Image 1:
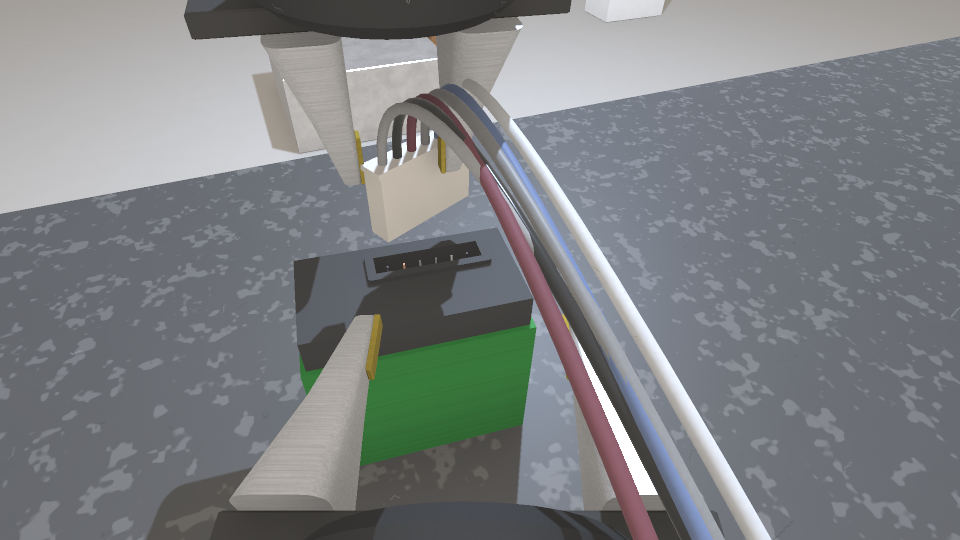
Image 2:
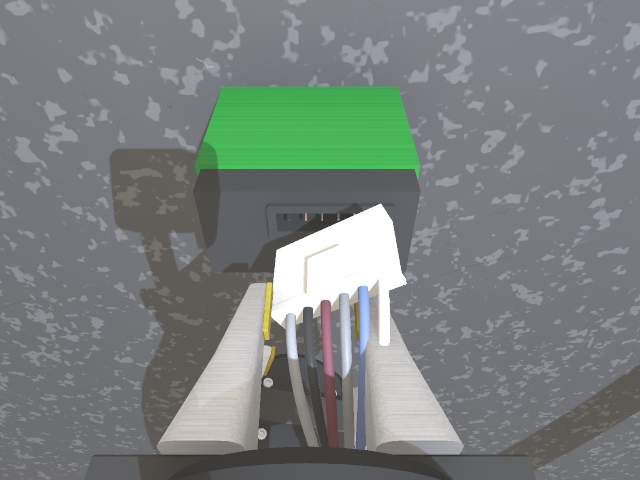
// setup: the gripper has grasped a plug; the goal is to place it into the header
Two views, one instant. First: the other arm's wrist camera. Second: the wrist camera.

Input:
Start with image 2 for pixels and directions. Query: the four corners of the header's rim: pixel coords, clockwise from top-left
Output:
(275, 213), (385, 213), (383, 231), (277, 231)
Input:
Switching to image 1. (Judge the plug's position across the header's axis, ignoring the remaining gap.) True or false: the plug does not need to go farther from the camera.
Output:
True
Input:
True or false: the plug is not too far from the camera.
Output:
False
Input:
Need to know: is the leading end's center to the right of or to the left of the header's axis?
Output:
Left
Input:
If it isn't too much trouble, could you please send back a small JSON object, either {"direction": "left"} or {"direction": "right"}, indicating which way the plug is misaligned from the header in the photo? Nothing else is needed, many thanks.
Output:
{"direction": "left"}
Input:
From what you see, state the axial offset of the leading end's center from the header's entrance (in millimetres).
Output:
14.7 mm
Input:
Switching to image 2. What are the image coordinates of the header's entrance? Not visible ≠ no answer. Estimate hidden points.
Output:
(330, 222)
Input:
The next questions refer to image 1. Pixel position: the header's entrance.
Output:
(427, 256)
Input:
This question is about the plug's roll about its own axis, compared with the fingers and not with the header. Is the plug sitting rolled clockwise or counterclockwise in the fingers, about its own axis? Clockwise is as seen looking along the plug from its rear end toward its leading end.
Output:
Counterclockwise
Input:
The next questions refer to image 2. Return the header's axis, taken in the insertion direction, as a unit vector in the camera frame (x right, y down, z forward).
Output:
[0.00, -0.68, 0.73]
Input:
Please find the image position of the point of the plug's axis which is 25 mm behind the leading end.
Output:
(334, 294)
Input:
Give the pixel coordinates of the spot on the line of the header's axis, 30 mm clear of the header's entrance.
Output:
(332, 284)
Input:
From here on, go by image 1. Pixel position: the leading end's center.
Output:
(422, 213)
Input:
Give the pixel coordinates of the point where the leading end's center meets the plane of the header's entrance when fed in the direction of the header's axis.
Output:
(424, 244)
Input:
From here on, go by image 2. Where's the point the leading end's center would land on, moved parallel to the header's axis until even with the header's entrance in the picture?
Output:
(331, 207)
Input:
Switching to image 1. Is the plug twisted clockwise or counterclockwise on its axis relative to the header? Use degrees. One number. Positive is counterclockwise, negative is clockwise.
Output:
+31
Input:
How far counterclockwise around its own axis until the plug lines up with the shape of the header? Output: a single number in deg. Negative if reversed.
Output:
-31
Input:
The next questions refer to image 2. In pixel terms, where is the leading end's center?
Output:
(332, 235)
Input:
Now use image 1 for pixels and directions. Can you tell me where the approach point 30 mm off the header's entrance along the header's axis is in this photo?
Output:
(423, 188)
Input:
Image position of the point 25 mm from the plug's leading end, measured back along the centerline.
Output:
(418, 151)
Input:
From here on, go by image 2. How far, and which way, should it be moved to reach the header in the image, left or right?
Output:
0.7 mm left
